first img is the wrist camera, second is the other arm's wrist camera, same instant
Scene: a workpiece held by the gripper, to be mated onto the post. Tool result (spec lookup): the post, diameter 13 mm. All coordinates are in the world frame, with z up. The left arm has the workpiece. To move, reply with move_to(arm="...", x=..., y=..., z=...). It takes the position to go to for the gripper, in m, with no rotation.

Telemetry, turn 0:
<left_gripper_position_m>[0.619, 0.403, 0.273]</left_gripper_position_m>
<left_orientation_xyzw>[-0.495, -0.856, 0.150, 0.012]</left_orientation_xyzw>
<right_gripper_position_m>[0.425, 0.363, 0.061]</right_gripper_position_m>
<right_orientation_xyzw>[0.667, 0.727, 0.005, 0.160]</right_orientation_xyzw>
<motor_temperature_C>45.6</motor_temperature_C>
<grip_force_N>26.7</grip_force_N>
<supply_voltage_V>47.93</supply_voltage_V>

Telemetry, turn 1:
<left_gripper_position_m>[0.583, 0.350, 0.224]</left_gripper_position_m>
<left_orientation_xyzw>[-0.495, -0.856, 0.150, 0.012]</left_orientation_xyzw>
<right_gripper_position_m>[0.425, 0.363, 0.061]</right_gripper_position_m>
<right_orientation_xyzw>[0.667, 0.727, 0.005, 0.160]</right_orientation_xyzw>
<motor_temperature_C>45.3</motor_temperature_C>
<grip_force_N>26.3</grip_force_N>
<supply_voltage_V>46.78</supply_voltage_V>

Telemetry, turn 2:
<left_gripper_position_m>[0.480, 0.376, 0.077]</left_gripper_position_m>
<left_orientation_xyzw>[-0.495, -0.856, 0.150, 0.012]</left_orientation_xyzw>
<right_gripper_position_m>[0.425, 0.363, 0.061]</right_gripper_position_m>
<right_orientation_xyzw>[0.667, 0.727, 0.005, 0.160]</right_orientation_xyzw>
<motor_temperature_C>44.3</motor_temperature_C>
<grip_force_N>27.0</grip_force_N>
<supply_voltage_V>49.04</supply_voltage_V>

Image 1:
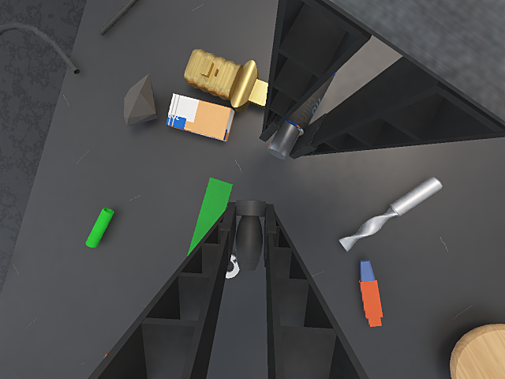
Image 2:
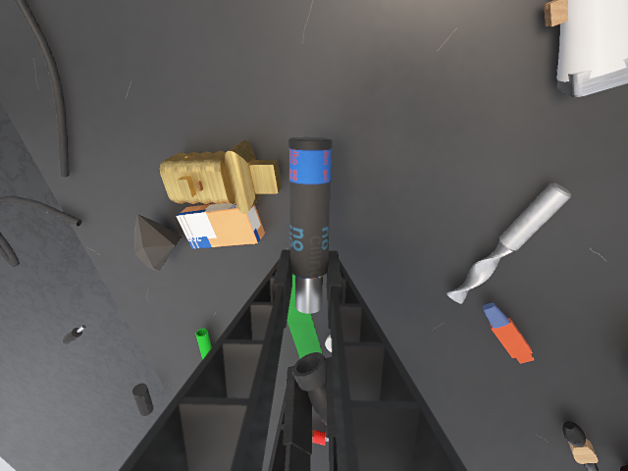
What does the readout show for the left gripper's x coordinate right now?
0.480
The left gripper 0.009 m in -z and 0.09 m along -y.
move_to(arm="left", x=0.480, y=0.286, z=0.068)
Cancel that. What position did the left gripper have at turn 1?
[0.583, 0.350, 0.224]
